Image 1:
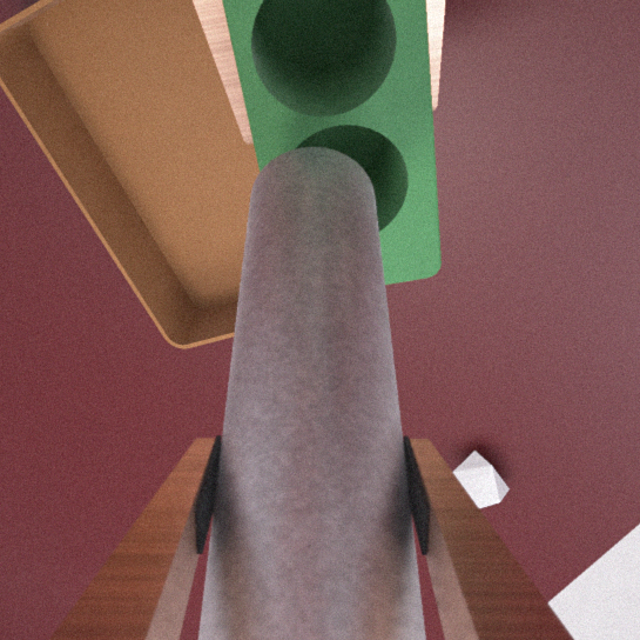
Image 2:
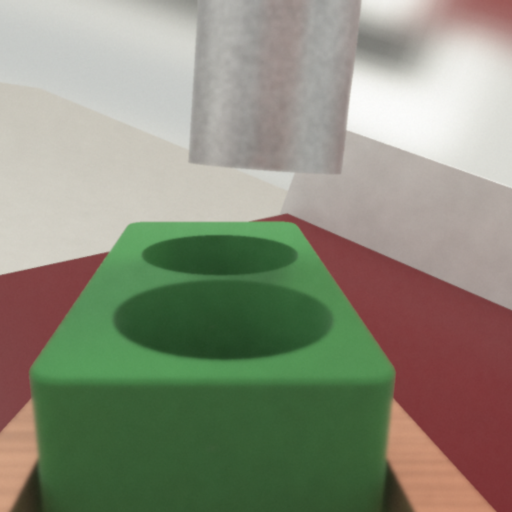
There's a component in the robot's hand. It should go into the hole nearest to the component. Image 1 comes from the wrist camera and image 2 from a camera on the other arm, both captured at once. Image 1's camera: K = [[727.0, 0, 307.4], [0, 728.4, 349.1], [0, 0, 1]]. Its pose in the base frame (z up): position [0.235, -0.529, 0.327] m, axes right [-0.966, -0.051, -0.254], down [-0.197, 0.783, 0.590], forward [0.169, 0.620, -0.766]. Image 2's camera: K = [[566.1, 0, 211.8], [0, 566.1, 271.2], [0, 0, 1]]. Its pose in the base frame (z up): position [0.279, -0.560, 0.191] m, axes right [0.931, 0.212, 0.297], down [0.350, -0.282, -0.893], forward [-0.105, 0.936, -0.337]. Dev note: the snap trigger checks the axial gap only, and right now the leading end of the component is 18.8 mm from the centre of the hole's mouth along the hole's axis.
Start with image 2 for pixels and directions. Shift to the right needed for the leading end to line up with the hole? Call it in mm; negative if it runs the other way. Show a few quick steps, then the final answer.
Leading end at (264, 167), hole at (219, 252)
Gap along the axis ≈ 18.8 mm
Pushed straight in, it lands at (261, 260)
Its miss has a component of 42.0 px to the right
Scale that way ≈ 4.77 px/mm
Offset = 42.0 / 4.77 = 8.8 mm
=> -8.8
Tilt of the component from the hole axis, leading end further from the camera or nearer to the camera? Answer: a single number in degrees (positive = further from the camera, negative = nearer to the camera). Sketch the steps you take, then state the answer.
If it were straight, the component would be seen about 84° from end-on
It's seen about 88° from end-on
Its tail end leans 88 - 84 = 4° further from the camera, so its leading end points nearer to the camera
=> -4
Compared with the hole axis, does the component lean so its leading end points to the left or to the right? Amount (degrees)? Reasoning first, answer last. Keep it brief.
Leading end at (264, 167)
20 mm back along its center line: (273, 59)
If it were straight, that would be at (267, 58)
The difference has a component of 7.1 px to the right
At about 5.41 px/mm, that's 7.1 / 5.41 = 1.3 mm
Its tail end leans asin(1.3 / 20) = 4° that way, so its leading end points to the left
=> left, 4 deg
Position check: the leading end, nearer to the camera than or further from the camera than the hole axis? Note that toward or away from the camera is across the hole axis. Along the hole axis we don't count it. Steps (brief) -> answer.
Image 2: leading end at (264, 167), hole at (219, 252)
Image 1: leading end at (312, 204), hole at (344, 187)
Let g be the gap along the axis, d the offset away from image 2's camera, and s the offset to the right in image 2
s ≈ 8.8 mm
In image 2 it looks 16.6 mm out along the axis: 0.97 g + 0.26 d - 0.01 s = 16.6
In image 1 it looks 2.2 mm out along the axis: 0.45 g + 0.89 d - 0.09 s = 2.2
Solving: g = 18.9 mm, d = -6.2 mm
=> nearer
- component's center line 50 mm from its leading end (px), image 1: (312, 349)
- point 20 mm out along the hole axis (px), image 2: (220, 158)
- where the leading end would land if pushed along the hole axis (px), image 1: (308, 169)
